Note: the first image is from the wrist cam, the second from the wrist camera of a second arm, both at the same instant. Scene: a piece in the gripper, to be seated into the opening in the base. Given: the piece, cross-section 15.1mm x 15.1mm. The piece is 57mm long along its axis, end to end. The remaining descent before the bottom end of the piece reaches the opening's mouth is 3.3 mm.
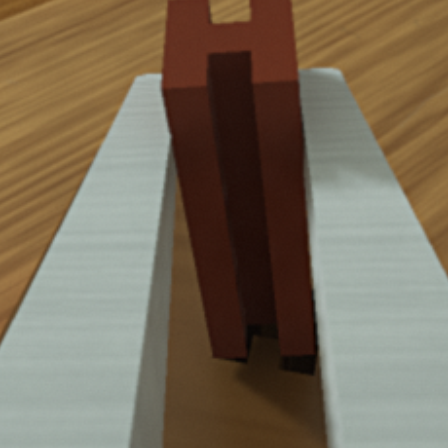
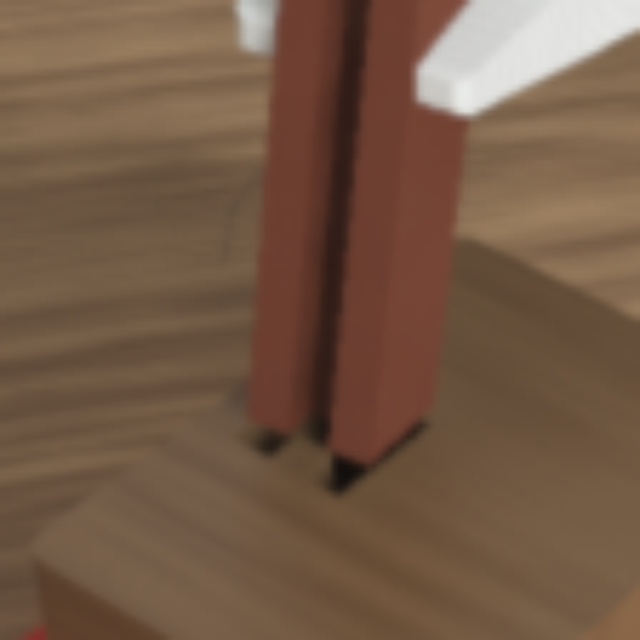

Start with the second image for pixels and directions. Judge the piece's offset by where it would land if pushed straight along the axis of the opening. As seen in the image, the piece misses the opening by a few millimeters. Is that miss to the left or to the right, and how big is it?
To the right, 1.2 mm

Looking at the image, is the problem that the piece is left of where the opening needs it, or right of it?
It's right of it.

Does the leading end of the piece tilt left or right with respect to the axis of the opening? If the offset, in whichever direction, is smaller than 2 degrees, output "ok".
Left

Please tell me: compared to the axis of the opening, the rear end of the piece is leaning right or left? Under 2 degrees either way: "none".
Right

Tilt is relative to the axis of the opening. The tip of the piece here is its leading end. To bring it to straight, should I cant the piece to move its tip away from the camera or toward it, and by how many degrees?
Tip away from the camera, 7°

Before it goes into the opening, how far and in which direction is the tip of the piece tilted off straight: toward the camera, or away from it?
7° toward the camera

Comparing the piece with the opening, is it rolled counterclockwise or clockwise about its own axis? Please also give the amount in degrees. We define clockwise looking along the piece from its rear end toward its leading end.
Counterclockwise, 12 degrees

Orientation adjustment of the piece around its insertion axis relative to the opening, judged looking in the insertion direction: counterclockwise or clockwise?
clockwise

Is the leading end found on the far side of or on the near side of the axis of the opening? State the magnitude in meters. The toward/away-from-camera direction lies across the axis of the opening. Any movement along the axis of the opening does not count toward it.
Near side, 0.0007 m

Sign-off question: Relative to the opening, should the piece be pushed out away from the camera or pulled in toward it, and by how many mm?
Out away from the camera, 0.7 mm
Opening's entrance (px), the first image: (271, 323)
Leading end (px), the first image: (262, 308)
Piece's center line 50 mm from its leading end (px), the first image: (234, 81)
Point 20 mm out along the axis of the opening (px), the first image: (268, 228)
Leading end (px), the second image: (341, 411)
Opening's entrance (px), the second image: (331, 430)
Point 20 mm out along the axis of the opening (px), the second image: (323, 285)
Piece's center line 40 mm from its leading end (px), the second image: (373, 77)
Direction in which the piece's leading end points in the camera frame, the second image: [-0.15, 0.77, 0.62]
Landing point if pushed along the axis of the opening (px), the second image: (342, 434)
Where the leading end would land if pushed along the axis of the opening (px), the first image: (262, 323)
